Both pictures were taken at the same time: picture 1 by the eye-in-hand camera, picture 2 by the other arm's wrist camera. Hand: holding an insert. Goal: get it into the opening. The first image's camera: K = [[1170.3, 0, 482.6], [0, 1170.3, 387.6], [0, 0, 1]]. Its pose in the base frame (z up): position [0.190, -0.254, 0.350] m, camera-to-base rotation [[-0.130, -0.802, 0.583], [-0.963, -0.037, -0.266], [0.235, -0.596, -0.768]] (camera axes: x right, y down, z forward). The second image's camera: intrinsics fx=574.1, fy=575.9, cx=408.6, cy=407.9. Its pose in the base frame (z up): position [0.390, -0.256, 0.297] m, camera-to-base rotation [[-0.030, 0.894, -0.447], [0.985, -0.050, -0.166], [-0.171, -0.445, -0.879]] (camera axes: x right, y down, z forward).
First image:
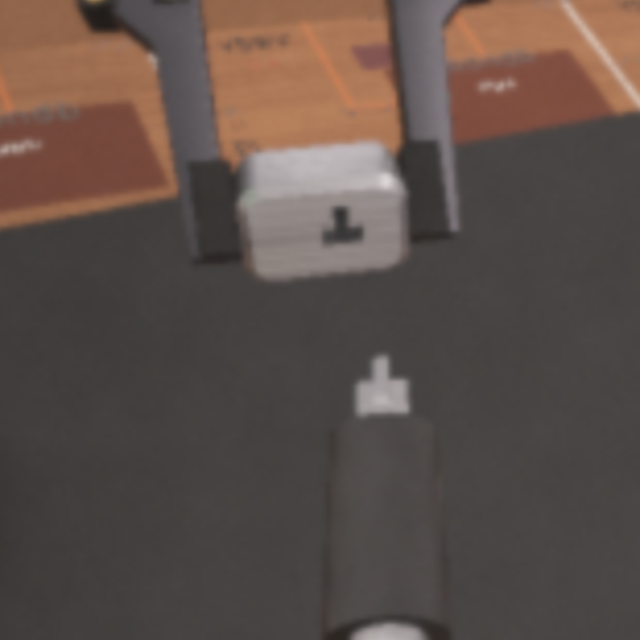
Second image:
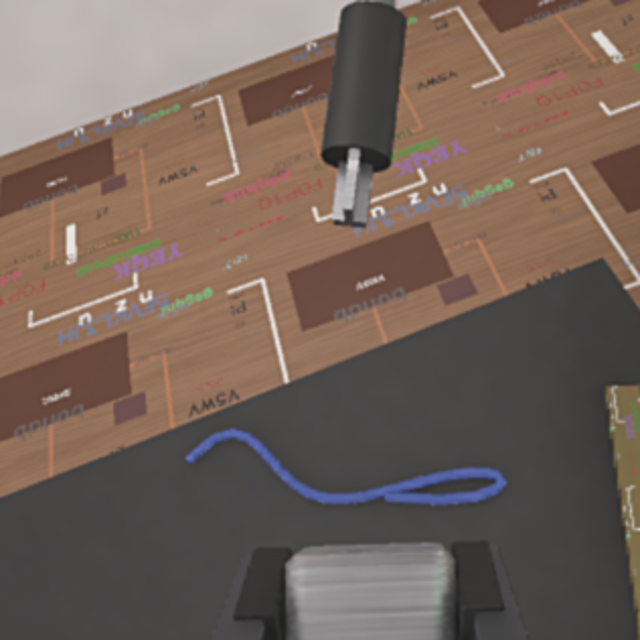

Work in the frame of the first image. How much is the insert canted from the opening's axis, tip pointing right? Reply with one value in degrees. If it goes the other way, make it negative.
7
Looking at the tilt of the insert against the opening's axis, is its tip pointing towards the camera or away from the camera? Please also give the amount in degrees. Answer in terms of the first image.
3 degrees towards
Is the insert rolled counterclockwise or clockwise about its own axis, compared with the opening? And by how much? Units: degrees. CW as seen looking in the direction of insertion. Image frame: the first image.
Unclear from this view: probably between 6 degrees clockwise and 24 degrees counterclockwise. A closer look or another angle would help.
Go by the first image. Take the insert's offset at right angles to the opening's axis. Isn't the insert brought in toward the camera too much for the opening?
Yes
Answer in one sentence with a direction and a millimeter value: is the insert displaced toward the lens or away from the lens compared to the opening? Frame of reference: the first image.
It is displaced 9.3 mm toward the lens.
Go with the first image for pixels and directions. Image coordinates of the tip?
(382, 376)
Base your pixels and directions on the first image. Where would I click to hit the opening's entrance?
(341, 225)
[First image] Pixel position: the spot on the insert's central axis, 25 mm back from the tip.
(384, 490)
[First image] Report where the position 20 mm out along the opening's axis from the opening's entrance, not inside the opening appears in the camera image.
(352, 272)
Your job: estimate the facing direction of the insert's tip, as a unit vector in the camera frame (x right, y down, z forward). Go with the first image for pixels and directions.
[-0.08, -0.63, 0.77]
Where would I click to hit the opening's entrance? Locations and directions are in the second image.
(355, 550)
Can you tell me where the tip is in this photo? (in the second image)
(348, 218)
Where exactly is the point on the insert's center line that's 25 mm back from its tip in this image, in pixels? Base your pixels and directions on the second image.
(361, 116)
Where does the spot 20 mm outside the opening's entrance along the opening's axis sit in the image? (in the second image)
(354, 456)
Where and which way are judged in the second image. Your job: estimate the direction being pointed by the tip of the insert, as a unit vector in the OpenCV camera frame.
[-0.09, 0.97, -0.21]
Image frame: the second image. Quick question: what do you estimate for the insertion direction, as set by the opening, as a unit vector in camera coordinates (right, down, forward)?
[0.03, 0.99, -0.13]
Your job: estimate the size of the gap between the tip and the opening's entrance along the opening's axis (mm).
70.2
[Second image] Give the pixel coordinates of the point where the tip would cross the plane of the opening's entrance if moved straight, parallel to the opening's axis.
(353, 555)
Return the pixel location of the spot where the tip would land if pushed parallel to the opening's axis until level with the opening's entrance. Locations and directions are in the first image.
(336, 183)
